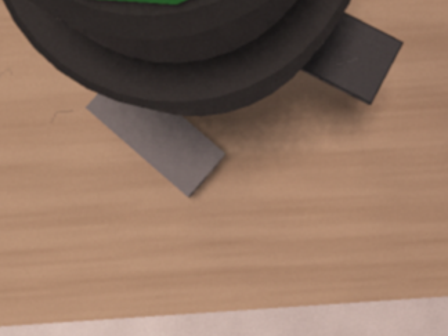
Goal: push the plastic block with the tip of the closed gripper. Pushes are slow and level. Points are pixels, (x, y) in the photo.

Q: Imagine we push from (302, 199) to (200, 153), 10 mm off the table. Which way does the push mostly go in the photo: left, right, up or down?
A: left

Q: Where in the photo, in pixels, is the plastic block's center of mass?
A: (157, 134)

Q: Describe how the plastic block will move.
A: It slides along with almost no turn.
